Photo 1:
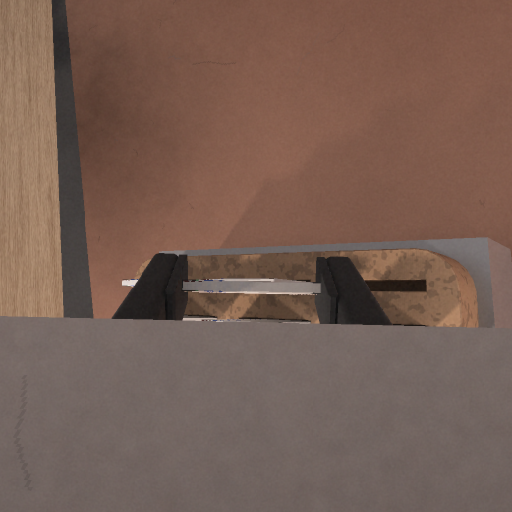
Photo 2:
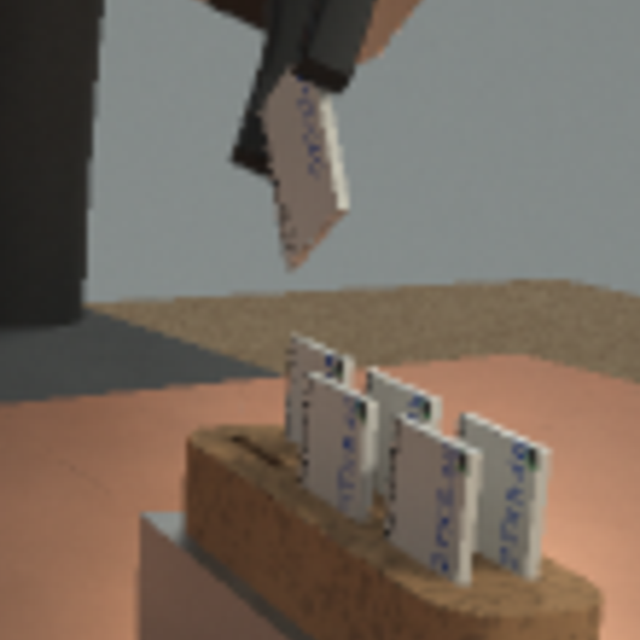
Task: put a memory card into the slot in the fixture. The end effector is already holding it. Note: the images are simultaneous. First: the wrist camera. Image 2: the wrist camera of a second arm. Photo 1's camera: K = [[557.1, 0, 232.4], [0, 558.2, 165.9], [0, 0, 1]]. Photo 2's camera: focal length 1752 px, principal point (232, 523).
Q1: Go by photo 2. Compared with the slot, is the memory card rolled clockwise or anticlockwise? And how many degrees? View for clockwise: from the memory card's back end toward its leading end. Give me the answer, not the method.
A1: 0 degrees
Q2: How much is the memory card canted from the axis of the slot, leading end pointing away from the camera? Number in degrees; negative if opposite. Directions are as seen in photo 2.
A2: -31
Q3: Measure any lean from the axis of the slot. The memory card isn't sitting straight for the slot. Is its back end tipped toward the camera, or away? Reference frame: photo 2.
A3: Away
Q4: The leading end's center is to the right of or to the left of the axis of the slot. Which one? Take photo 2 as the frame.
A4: Right
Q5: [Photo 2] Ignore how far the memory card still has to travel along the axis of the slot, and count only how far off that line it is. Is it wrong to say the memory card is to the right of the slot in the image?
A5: No
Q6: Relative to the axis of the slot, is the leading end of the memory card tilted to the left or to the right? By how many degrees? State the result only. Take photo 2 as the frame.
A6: Right, 12 degrees
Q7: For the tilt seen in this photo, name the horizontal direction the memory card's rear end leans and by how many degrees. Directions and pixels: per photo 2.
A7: Left, 12°
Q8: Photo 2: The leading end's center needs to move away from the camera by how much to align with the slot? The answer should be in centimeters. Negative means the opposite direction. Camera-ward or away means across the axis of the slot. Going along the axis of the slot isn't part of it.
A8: 1.23
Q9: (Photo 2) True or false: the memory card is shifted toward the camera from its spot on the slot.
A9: True
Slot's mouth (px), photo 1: (378, 285)
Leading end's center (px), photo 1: (251, 289)
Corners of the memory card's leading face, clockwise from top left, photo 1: (198, 283), (304, 285), (304, 294), (198, 292)
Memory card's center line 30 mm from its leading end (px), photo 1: (251, 286)
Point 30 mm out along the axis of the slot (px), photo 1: (330, 279)
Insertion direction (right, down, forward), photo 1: [0.57, 0.21, 0.79]
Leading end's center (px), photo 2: (316, 241)
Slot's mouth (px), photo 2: (257, 451)
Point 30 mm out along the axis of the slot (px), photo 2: (267, 289)
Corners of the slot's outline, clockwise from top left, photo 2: (225, 435), (240, 435), (292, 467), (276, 468)
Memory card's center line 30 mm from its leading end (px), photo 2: (290, 85)
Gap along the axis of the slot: 4.07 cm
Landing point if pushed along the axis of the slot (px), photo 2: (302, 470)
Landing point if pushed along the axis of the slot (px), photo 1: (329, 294)
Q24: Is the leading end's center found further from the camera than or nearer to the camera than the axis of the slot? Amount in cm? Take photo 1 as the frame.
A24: Further, 1.43 cm
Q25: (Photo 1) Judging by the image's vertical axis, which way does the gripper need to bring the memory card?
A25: Up
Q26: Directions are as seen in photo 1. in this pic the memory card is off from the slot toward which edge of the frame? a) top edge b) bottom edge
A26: b
